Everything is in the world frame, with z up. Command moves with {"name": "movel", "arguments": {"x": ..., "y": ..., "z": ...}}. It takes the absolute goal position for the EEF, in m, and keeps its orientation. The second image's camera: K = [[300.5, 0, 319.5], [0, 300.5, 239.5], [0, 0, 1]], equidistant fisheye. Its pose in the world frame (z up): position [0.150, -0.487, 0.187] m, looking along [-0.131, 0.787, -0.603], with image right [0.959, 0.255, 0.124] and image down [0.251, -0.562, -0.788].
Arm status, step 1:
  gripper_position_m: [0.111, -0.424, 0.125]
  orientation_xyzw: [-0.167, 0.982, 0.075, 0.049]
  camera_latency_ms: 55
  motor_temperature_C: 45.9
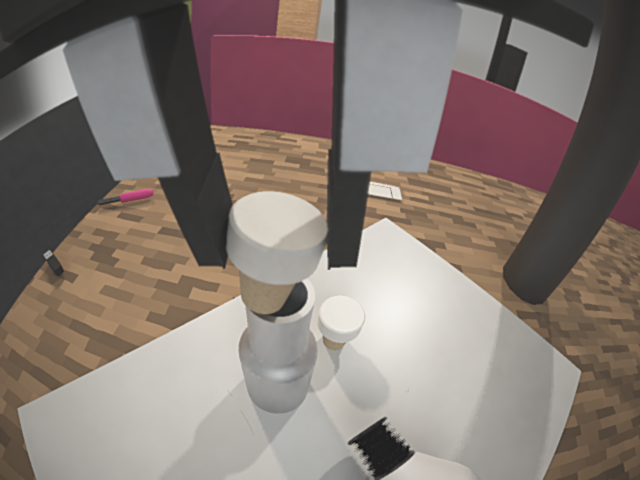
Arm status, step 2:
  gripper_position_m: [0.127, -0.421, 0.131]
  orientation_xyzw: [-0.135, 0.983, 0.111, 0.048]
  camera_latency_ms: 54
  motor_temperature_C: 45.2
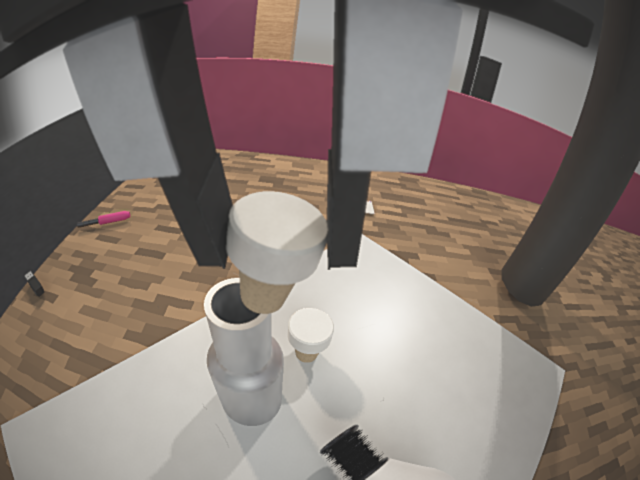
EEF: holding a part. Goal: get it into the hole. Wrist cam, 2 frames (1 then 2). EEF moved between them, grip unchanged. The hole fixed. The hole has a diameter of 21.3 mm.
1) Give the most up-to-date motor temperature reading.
45.2 C

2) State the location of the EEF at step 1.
[0.111, -0.424, 0.125]
